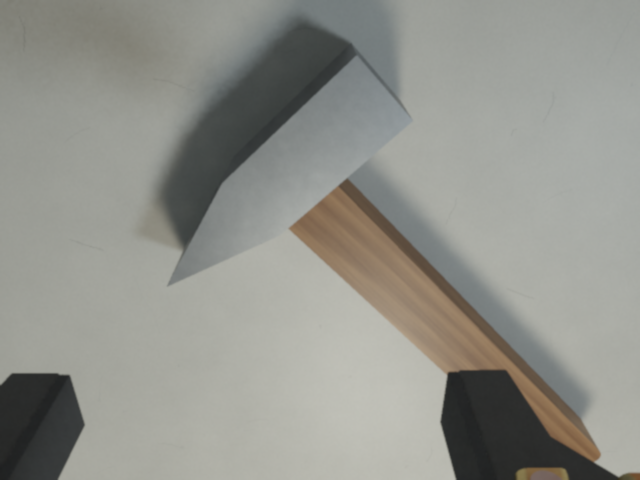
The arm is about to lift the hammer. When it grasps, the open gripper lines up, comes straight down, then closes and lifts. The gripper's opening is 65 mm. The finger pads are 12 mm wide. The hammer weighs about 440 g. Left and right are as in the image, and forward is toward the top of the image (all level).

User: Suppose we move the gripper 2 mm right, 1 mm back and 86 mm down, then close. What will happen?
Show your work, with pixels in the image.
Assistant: Open fingertips: (190, 205) and (390, 204)
Their height above the table: 23 mm
Way in: clear.
The fingers overlap it by 3 mm from their tips.
Width at the pads: 40 mm
Once gripped, the pads press on it about 10° from head-on.
Weight: about 440 g
Center of mass: (311, 186), 17 mm horizontally from the middle of where it's gripped
The pads can hold that.
Answer: It's held firmly, and lifts cleanly.
